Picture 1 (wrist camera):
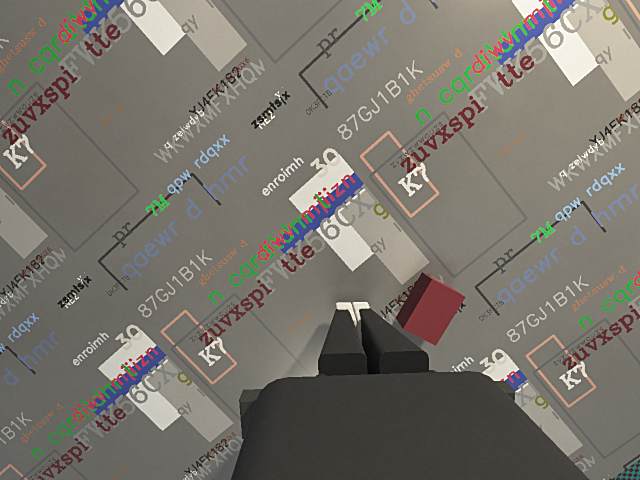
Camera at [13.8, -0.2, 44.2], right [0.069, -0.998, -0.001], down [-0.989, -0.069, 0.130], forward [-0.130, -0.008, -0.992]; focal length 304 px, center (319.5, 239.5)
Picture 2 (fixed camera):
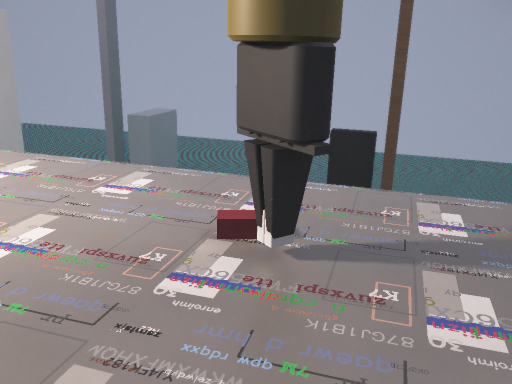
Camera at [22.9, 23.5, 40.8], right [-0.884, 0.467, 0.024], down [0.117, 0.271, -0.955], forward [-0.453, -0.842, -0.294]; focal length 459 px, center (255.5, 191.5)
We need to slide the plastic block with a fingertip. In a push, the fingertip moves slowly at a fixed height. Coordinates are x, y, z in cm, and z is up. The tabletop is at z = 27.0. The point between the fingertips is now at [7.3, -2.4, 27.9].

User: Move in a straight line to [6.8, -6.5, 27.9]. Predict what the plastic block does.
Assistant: It slides, and turns counterclockwise by about 50° (seen from above).

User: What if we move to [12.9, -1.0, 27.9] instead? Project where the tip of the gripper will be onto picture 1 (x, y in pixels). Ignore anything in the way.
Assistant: [335, 217]

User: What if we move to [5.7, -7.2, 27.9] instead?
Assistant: [433, 352]

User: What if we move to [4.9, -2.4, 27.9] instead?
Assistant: [348, 360]
